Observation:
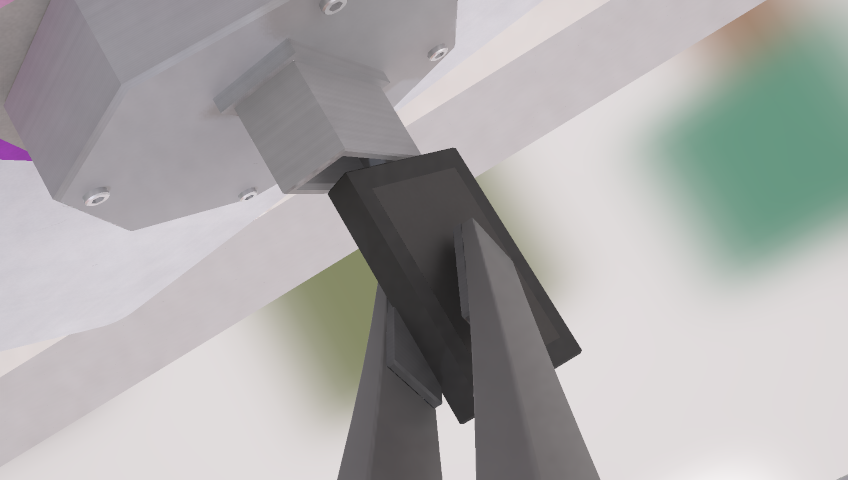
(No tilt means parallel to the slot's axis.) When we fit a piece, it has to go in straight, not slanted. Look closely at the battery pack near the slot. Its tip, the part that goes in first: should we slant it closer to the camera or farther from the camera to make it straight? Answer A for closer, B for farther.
A
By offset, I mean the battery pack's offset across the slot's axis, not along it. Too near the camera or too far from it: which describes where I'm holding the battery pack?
Too far from it.
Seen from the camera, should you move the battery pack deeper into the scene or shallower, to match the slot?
Shallower
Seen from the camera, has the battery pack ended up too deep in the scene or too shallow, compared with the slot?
Too deep
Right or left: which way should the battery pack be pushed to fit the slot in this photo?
It should be pushed to the left.
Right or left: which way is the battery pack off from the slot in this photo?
It's off to the right.
